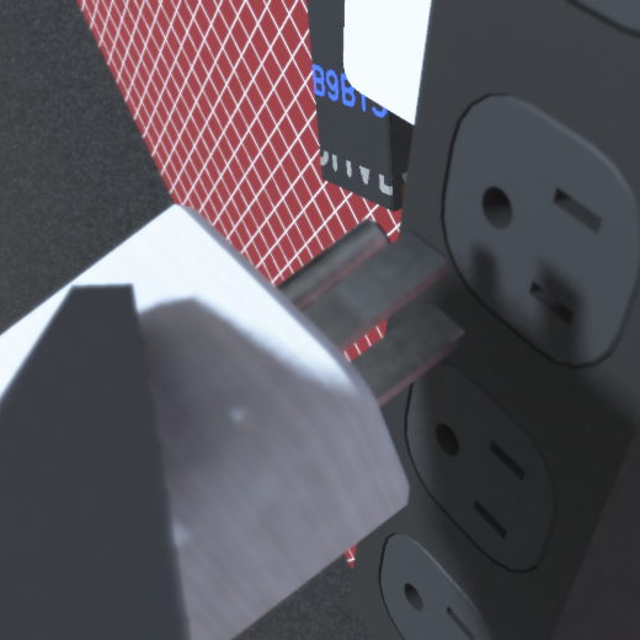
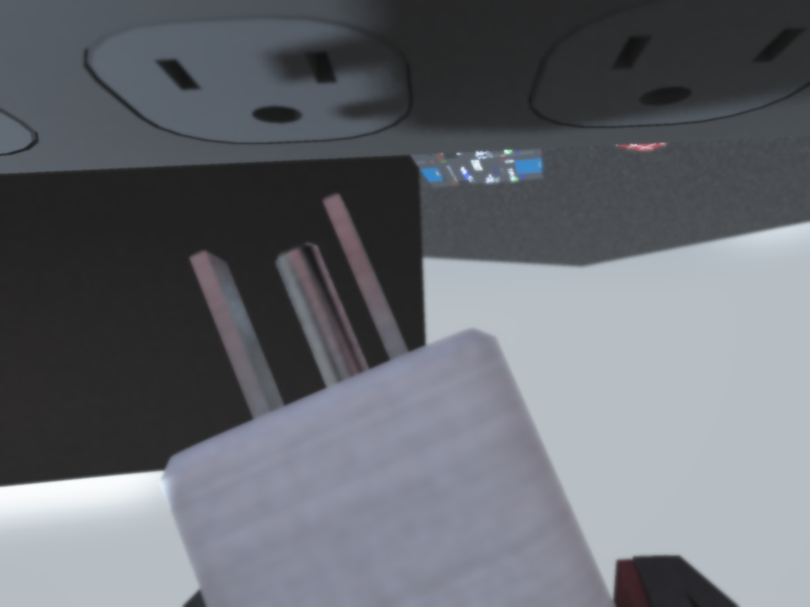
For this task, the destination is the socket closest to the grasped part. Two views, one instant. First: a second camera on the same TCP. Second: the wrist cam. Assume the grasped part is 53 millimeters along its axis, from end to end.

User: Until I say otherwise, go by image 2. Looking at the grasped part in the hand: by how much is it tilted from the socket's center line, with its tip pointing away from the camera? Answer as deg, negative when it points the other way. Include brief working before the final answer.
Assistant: If it were straight, the grasped part would be seen about 80° from end-on
It's seen about 75° from end-on
Its tail end leans 80 - 75 = 5° towards the camera, so its tip points away from the camera
So: +5

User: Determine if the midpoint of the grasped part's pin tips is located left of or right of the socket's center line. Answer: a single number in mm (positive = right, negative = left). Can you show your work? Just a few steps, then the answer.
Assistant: Tip at (282, 239), socket at (263, 93)
Gap along the axis ≈ 13.5 mm
Pushed straight in, it lands at (280, 108)
Its miss has a component of 15.8 px right
Scale that way ≈ 10.39 px/mm
Offset = 15.8 / 10.39 = 1.5 mm
So: +1.5

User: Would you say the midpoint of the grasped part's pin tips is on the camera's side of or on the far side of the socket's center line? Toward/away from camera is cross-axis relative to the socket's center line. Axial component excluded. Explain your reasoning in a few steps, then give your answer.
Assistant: Image 2: tip at (282, 239), socket at (263, 93)
Image 1: tip at (412, 259), socket at (531, 234)
Let g be the gap along the axis, d the offset away from image 2's camera, and s the offset to the right in image 2
s ≈ 1.5 mm
In image 2 it looks 13.9 mm out along the axis: 0.93 g + 0.36 d = 13.9
In image 1 it looks -2.5 mm across the axis (down is positive): -0.87 d + 0.5 s = -2.5
Solving: g = 13.5 mm, d = 3.7 mm
So: Far side

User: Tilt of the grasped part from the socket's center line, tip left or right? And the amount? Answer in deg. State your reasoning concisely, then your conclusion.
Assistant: Tip at (282, 239)
30 mm back along its center line: (401, 526)
If it were straight, that would be at (289, 550)
The difference has a component of 110.4 px right
At about 10.59 px/mm, that's 110.4 / 10.59 = 10.4 mm
Its tail end leans asin(10.4 / 30) = 20° that way, so its tip points left
So: Left, 20 deg
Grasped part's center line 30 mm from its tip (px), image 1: (198, 422)
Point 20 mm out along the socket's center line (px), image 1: (386, 294)
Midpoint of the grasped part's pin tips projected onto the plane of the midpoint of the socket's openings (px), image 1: (506, 221)

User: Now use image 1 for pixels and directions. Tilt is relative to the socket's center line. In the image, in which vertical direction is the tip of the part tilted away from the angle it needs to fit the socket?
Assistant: Up

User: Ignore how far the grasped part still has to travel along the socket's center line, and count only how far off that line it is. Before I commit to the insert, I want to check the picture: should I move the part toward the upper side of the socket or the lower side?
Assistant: Move it toward the lower side in the picture.

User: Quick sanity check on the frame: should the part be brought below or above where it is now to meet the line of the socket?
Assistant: Below
